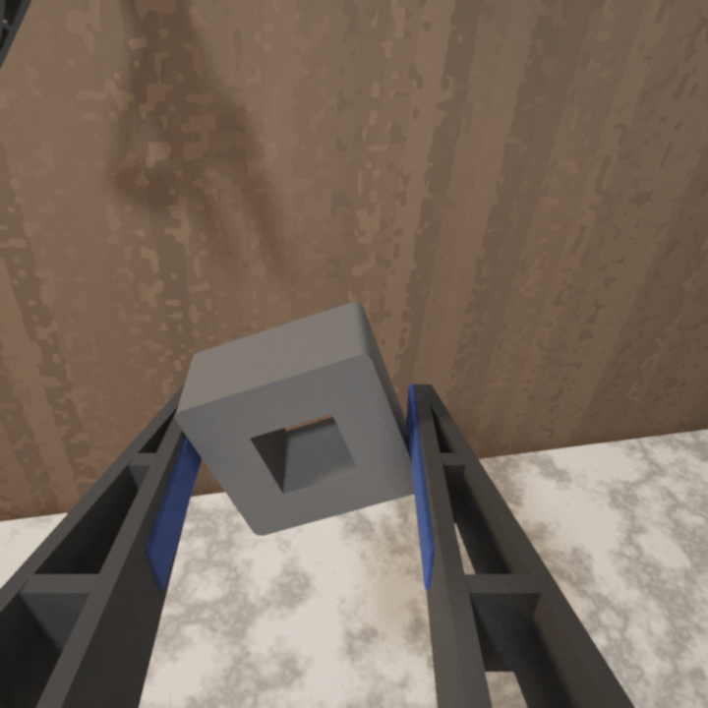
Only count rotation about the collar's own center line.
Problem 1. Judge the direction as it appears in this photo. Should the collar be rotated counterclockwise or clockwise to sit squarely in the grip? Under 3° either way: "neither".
clockwise
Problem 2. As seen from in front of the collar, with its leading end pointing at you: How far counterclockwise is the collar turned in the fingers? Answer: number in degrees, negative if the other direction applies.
-19
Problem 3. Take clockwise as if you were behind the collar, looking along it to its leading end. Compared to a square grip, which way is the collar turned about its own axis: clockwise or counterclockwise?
counterclockwise
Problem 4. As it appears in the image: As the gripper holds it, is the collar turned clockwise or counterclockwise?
counterclockwise
